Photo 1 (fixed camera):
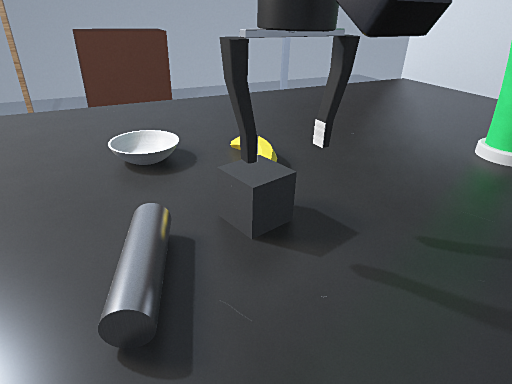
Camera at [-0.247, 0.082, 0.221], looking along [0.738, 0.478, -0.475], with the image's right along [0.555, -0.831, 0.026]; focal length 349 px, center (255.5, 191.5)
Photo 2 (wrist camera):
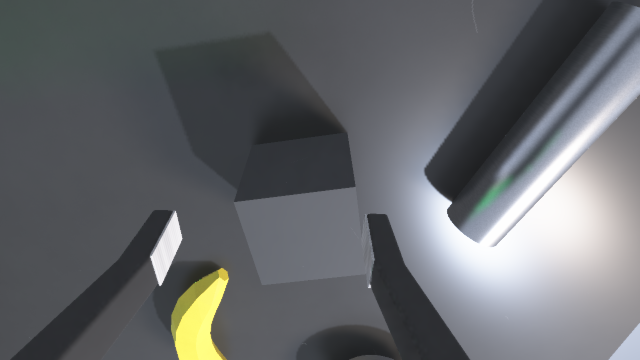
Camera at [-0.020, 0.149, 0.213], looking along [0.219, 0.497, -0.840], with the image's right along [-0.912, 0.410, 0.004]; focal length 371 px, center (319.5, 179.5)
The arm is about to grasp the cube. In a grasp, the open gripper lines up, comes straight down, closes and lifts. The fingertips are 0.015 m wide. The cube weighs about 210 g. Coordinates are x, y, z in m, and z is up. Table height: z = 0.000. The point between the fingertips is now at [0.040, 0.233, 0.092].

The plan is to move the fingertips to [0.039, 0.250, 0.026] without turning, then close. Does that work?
Yes

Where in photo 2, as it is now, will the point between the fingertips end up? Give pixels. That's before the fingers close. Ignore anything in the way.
[298, 175]

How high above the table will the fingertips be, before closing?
0.026 m
